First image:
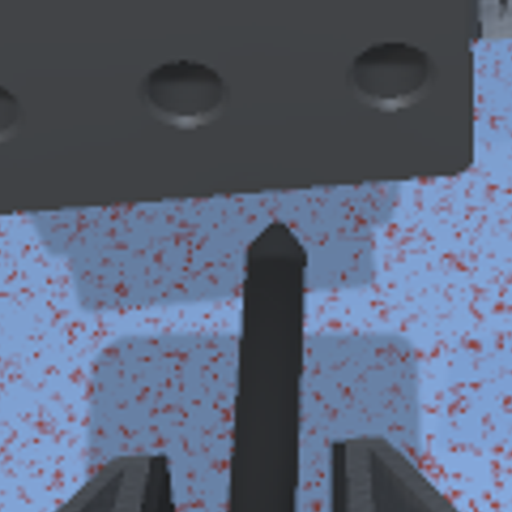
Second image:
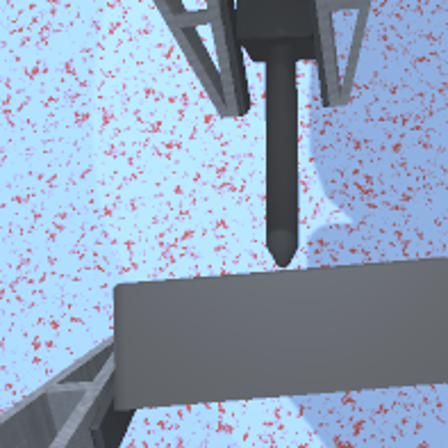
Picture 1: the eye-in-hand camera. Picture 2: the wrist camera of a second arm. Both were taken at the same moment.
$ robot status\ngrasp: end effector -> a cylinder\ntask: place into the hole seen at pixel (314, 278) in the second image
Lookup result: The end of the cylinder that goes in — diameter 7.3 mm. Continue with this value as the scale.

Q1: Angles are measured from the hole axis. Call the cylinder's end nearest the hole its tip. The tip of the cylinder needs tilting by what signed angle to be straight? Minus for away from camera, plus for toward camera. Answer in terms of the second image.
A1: +2°
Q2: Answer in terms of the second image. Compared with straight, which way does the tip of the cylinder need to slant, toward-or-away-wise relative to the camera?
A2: Toward the camera
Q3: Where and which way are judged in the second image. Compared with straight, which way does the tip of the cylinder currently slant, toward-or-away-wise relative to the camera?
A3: Away from the camera
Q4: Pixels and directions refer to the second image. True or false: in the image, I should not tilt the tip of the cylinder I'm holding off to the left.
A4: True
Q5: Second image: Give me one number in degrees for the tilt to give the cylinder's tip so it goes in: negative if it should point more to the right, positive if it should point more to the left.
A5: -3°
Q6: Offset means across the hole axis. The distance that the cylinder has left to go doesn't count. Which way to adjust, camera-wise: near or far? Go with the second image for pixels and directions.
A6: Near.
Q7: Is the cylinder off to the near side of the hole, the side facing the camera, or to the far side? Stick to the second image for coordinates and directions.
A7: far
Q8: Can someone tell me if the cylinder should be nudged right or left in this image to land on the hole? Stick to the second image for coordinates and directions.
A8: It should be nudged right.
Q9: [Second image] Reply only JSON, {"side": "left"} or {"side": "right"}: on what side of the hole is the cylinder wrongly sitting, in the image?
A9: {"side": "left"}
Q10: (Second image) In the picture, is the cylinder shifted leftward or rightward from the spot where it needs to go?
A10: It's shifted leftward.
